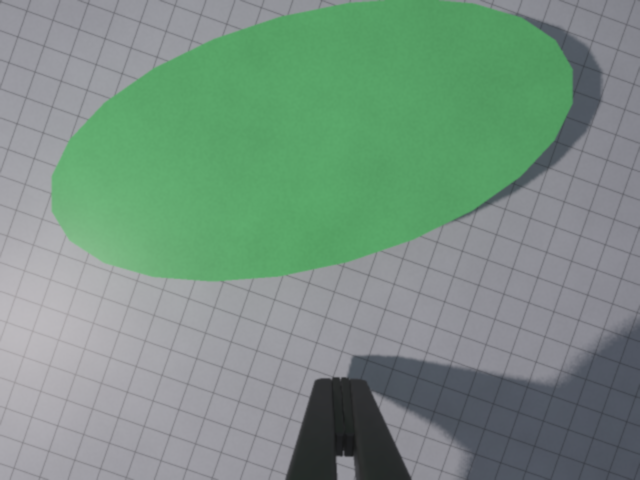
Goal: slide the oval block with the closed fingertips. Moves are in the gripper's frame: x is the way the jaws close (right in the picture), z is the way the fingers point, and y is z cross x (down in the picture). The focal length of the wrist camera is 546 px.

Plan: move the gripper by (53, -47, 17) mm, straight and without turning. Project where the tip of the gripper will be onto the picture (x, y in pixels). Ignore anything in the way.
(526, 220)

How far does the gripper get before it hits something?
All the way

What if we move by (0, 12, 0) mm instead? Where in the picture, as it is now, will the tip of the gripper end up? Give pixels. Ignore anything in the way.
(338, 420)

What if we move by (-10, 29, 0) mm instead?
(303, 467)
